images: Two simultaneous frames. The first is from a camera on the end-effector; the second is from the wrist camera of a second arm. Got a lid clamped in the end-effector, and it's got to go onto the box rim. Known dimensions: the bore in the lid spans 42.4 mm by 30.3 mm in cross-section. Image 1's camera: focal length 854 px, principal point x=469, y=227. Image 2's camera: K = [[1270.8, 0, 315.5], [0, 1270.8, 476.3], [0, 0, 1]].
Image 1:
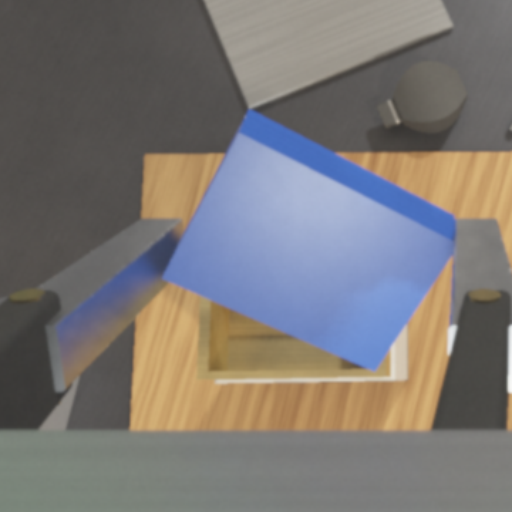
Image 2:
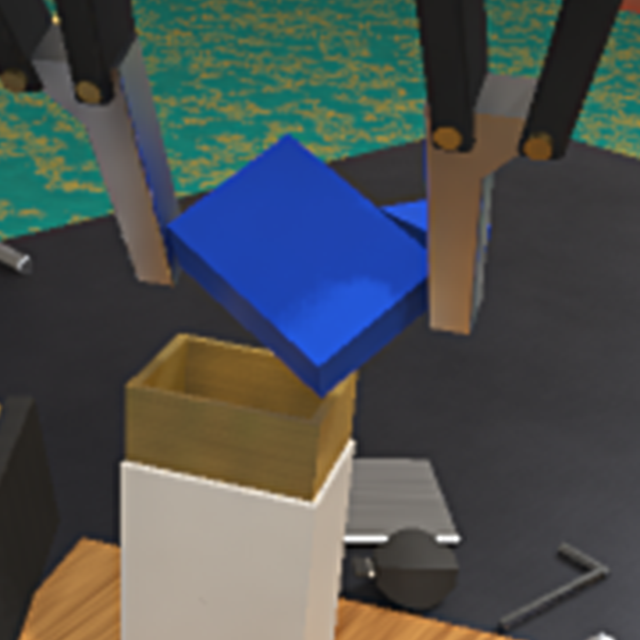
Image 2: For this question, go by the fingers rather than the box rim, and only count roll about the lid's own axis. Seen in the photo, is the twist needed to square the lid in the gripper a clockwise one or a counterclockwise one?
It's a counterclockwise twist.

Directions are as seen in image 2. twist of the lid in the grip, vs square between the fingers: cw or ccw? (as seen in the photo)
cw

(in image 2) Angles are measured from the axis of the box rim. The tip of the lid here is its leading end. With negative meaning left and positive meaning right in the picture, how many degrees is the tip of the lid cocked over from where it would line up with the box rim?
6°

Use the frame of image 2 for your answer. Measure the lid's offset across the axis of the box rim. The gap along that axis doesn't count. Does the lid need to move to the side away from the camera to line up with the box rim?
No

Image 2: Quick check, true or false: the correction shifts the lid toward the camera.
True

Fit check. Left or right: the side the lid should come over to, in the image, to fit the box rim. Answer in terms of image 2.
Left

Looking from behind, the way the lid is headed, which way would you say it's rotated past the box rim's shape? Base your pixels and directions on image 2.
Clockwise.

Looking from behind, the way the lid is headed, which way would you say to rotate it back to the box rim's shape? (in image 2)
Counterclockwise.

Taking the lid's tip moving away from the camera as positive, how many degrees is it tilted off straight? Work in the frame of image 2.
36°

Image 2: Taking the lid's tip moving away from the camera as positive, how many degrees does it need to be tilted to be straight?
-36°

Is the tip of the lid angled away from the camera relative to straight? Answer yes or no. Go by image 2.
yes
